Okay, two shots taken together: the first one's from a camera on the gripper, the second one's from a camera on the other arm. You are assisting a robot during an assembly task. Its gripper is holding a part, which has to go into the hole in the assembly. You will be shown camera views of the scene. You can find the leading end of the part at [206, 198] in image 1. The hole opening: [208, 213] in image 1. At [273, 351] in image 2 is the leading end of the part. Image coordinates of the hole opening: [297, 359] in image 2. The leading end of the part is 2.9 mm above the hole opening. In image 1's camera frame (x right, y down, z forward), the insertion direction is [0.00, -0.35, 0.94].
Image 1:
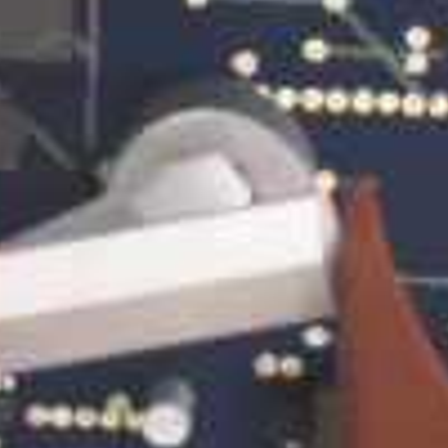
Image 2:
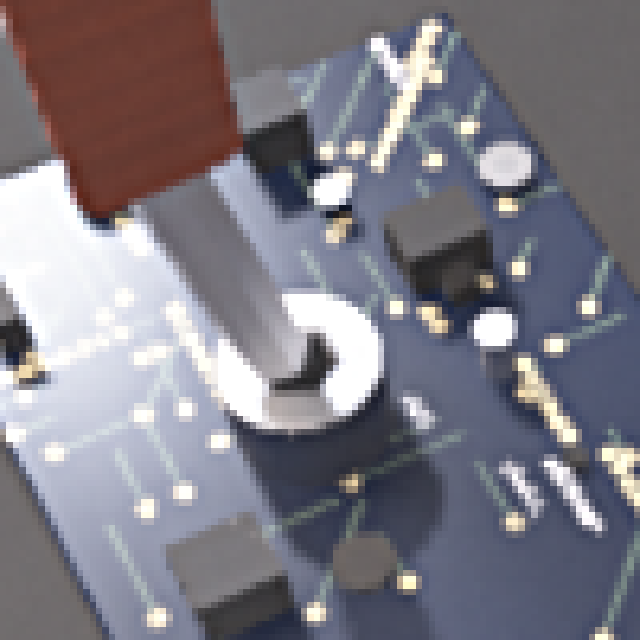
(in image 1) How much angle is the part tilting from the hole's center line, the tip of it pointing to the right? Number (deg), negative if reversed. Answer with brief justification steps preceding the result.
Tip at [206, 198]
50 mm back along its center line: [49, 288]
If it were straight, that would be at [180, 431]
The difference has a component of 145.1 px to the left
At about 15.28 px/mm, that's 145.1 / 15.28 = 9.5 mm
Its back end leans asin(9.5 / 50) = 11° that way, so its tip points to the right
Final answer: +11

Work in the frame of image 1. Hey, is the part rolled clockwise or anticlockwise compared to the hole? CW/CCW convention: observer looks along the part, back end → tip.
Anticlockwise

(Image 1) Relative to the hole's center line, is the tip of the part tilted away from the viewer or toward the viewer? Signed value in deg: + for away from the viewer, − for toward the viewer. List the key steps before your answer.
Tip at [206, 198]
50 mm back along its center line: [49, 288]
If it were straight, that would be at [180, 431]
The difference has a component of 118.2 px toward the viewer
At about 14.15 px/mm, that's 118.2 / 14.15 = 8.4 mm
Its back end leans asin(8.4 / 50) = 10° that way, so its tip points away from the viewer
Final answer: +10

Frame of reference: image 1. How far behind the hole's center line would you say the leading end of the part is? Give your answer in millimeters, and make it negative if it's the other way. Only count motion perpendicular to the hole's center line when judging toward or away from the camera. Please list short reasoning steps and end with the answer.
Image 1: tip at [206, 198], hole at [208, 213]
Image 2: tip at [273, 351], hole at [297, 359]
Let g be the gap along the axis, d the offset away from image 1's camera, and s the offset to the right in image 1
s ≈ -0.3 mm
In image 1 it looks -1.2 mm out along the axis: 0.31 g + 0.95 d = -1.2
In image 2 it looks 1.4 mm out along the axis: 0.64 g + 0.1 d + 0.76 s = 1.4
Solving: g = 2.9 mm, d = -2.2 mm
Final answer: -2.2
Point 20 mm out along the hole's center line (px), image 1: [199, 293]
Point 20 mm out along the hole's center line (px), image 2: [261, 231]
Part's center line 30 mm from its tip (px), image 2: [184, 212]
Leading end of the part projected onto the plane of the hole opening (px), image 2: [278, 368]
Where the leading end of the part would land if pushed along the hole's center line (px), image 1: [208, 188]
